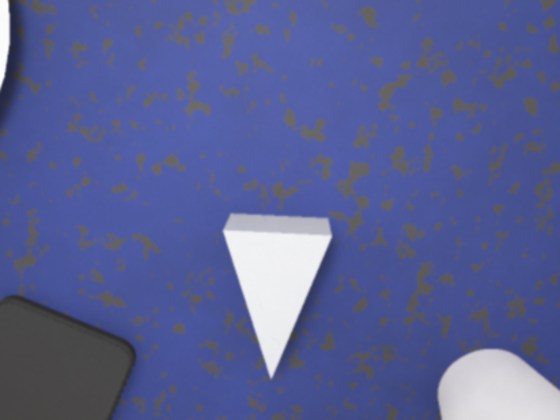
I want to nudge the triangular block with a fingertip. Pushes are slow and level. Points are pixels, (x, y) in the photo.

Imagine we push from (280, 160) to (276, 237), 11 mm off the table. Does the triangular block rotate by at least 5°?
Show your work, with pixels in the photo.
In the photo, it goes mostly down.
The center of mass is at (276, 273).
The push's line passes through the center of mass.
Pushing down, through the center of mass, slides it with almost no turn.
Answer: No.
